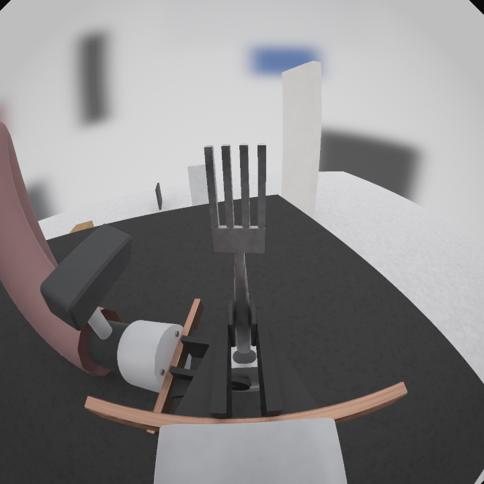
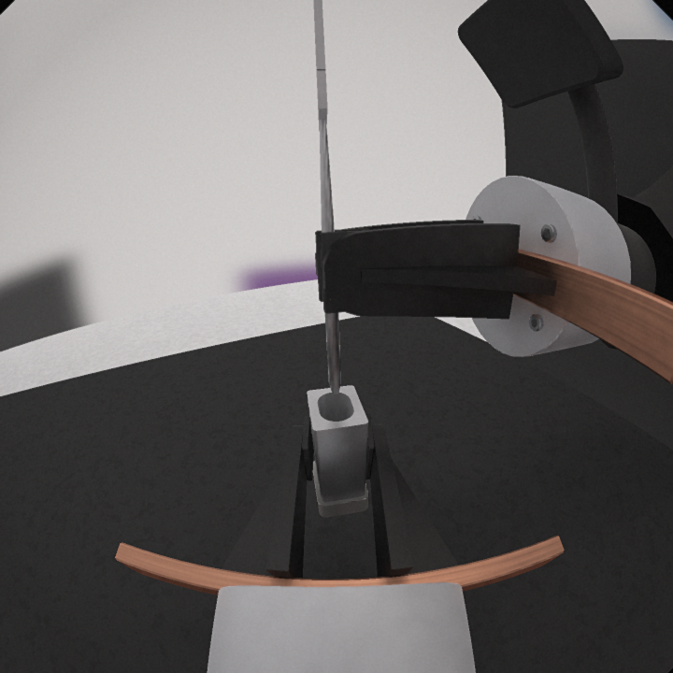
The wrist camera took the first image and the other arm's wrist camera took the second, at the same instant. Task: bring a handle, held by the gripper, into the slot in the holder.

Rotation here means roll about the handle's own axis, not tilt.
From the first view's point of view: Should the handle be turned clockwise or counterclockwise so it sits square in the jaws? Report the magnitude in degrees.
7° counterclockwise

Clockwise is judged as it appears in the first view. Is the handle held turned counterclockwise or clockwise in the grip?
Clockwise

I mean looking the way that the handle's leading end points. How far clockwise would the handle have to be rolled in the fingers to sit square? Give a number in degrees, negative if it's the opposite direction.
-7

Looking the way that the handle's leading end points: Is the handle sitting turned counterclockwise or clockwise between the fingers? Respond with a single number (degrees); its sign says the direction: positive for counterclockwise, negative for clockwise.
-7
